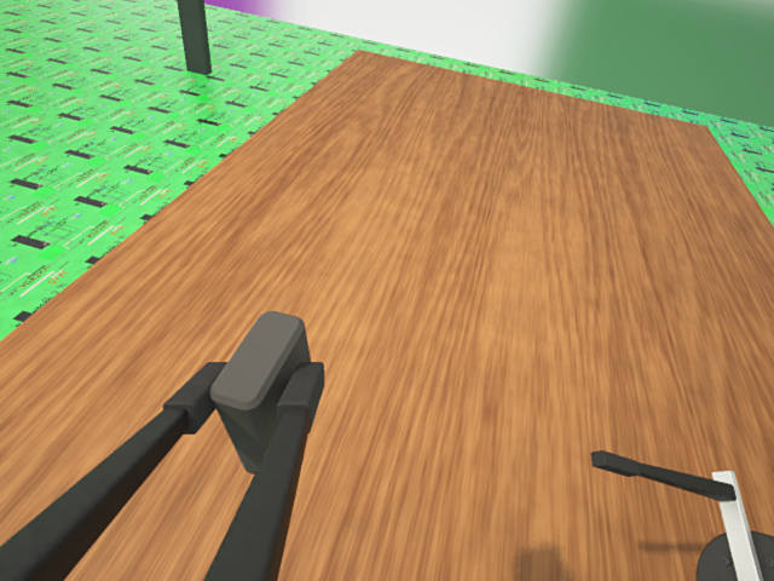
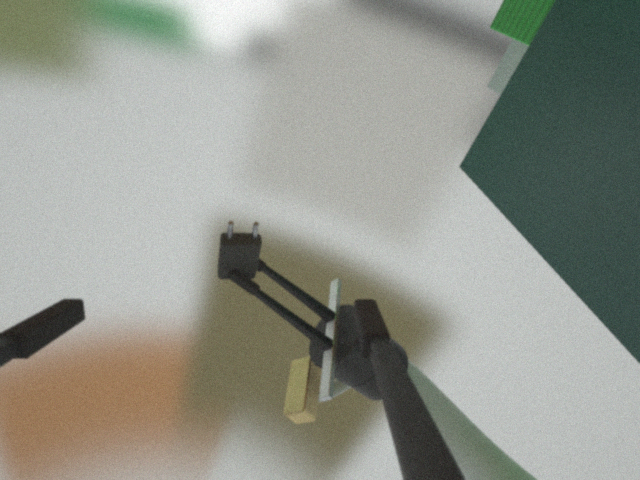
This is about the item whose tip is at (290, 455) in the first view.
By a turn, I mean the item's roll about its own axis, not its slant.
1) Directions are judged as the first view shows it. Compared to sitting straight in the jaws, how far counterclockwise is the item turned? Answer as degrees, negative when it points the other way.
-18
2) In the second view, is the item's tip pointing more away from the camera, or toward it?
Toward
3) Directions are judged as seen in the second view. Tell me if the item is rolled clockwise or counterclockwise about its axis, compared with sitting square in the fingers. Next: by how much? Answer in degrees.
18 degrees counterclockwise
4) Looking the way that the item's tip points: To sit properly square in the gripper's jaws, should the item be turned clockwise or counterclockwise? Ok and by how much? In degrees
18 degrees counterclockwise
